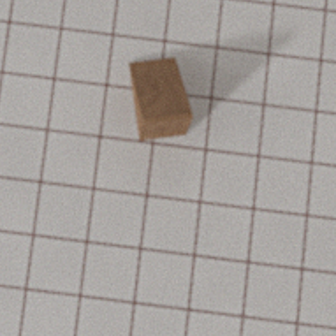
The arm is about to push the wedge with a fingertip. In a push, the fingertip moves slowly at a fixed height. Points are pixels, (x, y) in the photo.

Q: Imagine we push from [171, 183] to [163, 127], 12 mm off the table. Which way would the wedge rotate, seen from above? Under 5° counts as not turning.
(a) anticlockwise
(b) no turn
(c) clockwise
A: b
